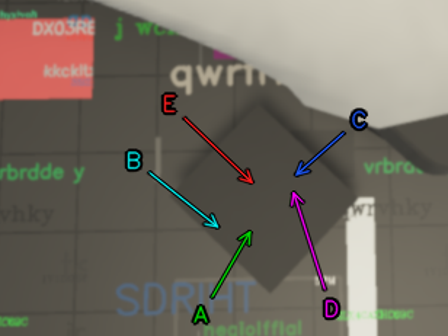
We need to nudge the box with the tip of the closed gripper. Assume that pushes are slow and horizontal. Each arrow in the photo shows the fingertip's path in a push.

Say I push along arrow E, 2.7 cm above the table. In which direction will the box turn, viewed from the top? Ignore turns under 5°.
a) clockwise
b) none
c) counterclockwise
b
